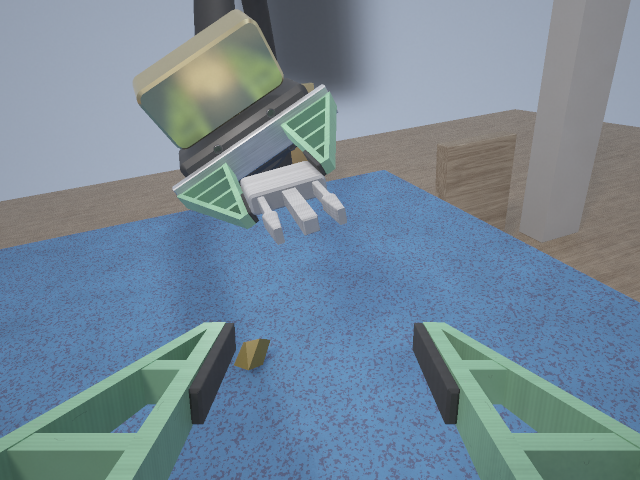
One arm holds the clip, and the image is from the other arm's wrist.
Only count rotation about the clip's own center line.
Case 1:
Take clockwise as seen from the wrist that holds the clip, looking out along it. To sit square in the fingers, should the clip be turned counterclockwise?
No
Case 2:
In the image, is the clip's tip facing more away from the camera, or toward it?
Toward
